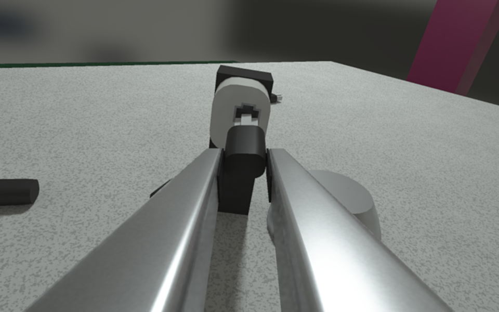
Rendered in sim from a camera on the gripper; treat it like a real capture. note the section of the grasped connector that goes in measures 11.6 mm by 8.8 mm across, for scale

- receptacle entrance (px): [246, 115]
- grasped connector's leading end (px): [246, 123]
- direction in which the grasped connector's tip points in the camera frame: [0.01, -0.52, 0.85]
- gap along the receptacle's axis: 7 mm
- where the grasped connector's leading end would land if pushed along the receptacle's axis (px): [246, 119]

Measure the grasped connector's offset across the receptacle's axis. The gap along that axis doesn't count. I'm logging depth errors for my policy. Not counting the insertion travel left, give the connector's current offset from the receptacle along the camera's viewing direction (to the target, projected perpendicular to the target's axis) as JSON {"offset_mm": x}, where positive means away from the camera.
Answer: {"offset_mm": 2}

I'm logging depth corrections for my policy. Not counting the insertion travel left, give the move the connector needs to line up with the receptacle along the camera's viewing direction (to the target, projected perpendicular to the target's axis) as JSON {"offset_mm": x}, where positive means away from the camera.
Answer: {"offset_mm": -2}

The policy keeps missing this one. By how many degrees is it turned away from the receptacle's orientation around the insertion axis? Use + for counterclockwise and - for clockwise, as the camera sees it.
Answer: 9°

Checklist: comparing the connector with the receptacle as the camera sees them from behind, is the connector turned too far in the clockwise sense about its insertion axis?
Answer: No

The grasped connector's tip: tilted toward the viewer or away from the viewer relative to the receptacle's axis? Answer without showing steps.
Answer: toward
